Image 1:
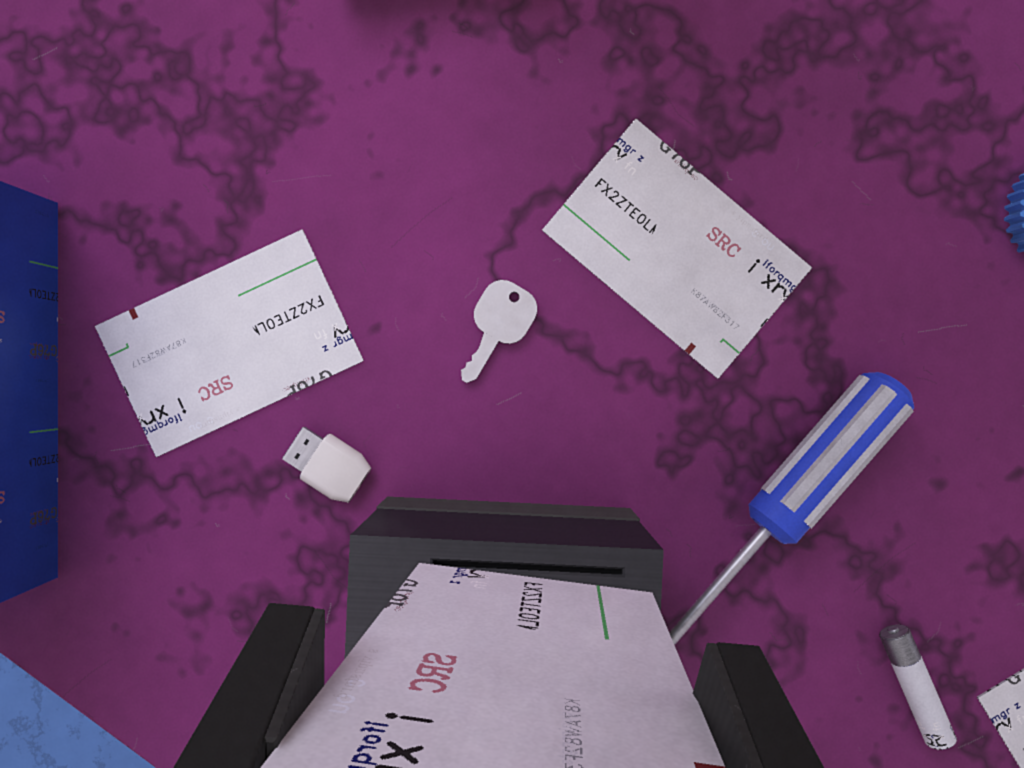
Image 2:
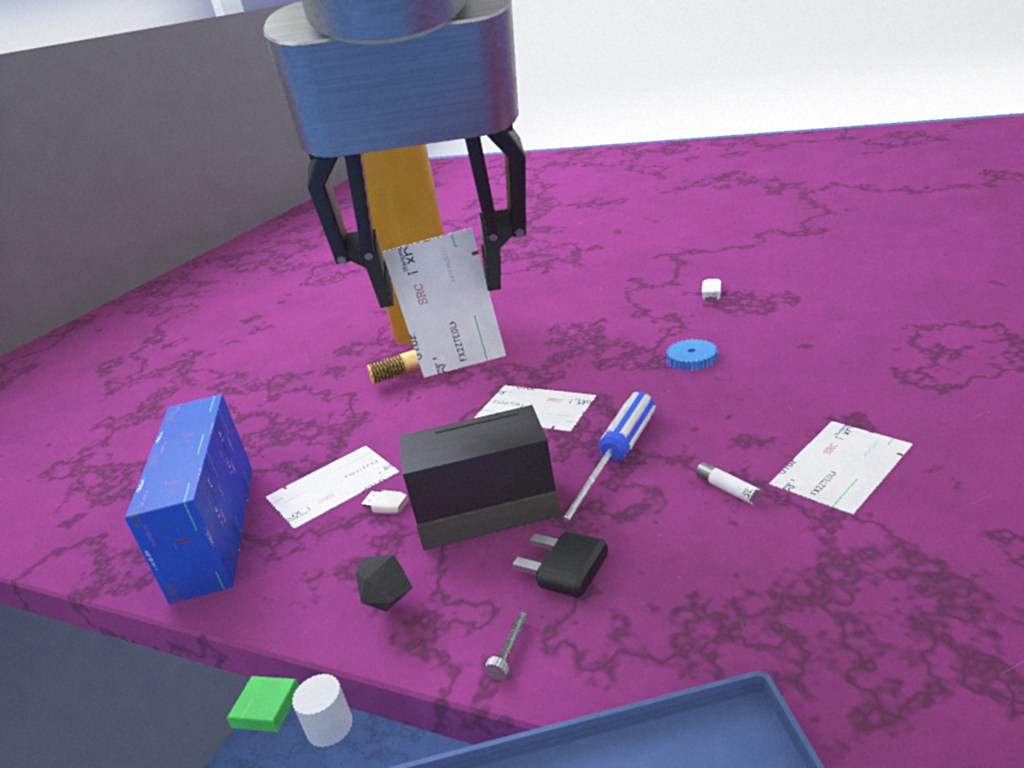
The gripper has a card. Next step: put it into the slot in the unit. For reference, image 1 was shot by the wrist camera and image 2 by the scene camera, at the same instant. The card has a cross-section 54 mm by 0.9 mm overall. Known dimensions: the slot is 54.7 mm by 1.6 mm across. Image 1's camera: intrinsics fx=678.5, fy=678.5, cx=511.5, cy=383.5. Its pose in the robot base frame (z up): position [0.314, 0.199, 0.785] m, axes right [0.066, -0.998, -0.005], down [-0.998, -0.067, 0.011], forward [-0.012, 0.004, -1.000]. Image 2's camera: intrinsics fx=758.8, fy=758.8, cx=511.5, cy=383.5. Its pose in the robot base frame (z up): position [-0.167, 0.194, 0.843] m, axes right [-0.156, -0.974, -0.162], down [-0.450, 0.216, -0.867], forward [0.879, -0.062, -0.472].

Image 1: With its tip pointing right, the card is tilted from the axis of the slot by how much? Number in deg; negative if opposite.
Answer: 4
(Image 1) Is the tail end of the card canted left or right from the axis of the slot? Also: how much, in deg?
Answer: 4° left
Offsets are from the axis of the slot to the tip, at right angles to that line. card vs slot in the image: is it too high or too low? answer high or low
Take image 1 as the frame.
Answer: high
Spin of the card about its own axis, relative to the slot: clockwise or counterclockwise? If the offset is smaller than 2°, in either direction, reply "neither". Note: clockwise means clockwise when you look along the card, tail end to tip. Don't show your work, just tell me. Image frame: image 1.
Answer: clockwise
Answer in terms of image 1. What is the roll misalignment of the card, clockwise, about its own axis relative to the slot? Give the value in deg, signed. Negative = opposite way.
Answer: 3
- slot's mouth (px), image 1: [527, 568]
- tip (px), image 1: [534, 579]
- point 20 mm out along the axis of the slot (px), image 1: [528, 589]
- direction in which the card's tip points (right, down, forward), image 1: [0.07, -0.01, 1.00]
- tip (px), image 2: [465, 366]
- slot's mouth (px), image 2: [476, 422]
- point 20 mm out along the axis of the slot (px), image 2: [471, 396]
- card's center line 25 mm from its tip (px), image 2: [454, 331]
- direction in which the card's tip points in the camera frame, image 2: [0.23, 0.85, 0.48]
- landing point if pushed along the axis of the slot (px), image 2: [476, 416]
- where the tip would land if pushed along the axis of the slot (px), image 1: [530, 539]
